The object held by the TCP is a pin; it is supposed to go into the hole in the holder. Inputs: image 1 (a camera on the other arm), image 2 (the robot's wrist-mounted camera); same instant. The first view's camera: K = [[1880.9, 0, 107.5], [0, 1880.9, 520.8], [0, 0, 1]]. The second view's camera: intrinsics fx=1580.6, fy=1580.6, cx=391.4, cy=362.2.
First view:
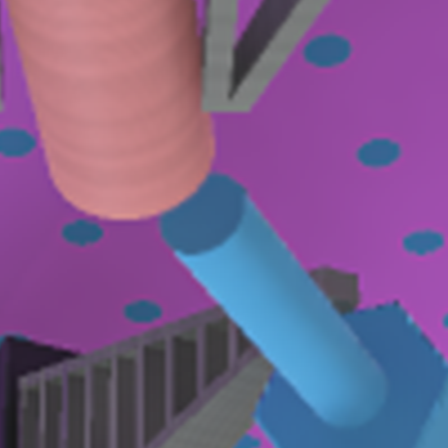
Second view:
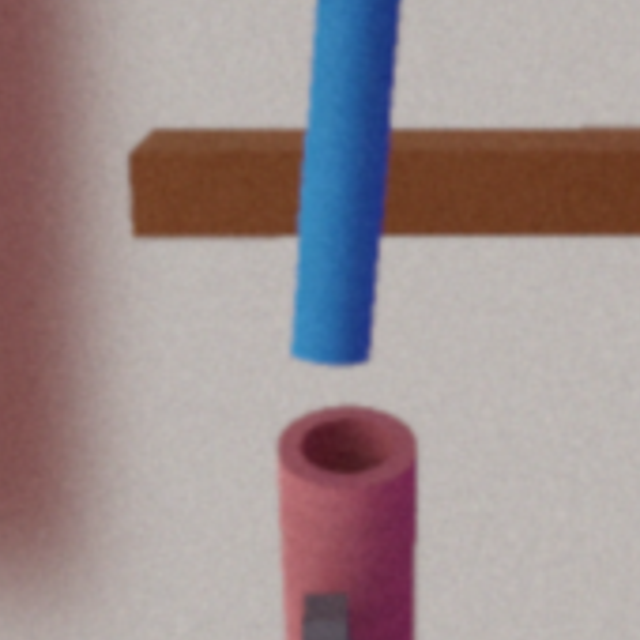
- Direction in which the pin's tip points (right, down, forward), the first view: [-0.43, -0.34, -0.84]
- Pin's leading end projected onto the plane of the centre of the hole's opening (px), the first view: (193, 162)
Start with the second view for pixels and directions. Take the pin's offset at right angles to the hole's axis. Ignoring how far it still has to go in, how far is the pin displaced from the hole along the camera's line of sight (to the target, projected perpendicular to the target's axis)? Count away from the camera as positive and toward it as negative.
+5.2 mm
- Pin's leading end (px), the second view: (330, 355)
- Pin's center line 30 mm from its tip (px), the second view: (355, 42)
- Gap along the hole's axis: 7.0 mm
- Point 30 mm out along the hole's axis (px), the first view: (169, 345)
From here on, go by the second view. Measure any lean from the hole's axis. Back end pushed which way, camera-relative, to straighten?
Toward the camera.
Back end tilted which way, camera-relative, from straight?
Away from the camera.
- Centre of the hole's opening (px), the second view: (347, 445)
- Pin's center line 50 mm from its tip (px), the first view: (384, 433)
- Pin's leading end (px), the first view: (201, 213)
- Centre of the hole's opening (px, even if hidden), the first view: (131, 150)
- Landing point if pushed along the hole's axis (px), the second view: (331, 415)
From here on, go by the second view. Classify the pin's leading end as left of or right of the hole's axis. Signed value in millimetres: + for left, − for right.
1.5
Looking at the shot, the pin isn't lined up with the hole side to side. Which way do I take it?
Right
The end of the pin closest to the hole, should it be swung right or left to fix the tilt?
It should be swung right.
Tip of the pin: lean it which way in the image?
Right
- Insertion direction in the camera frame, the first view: [-0.13, -0.45, -0.88]
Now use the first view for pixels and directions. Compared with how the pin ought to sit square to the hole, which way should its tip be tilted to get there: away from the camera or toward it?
Away from the camera
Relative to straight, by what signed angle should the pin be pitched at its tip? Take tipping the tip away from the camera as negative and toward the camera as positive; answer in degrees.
-3°
